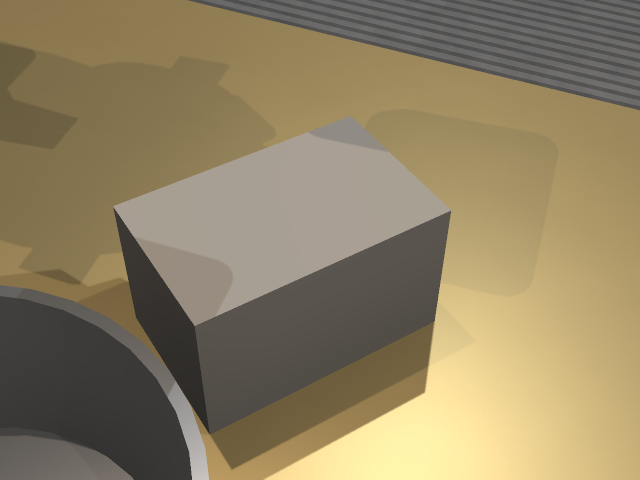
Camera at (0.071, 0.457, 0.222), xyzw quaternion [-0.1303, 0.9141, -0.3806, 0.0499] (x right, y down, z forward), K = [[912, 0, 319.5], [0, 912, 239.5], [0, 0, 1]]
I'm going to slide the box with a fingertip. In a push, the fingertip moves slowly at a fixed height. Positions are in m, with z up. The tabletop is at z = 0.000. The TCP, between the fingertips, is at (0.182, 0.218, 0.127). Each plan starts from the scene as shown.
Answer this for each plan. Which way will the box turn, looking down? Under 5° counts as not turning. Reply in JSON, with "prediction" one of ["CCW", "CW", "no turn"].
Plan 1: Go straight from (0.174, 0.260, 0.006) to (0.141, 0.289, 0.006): {"prediction": "CCW"}
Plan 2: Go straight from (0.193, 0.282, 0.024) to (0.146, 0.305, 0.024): {"prediction": "CCW"}
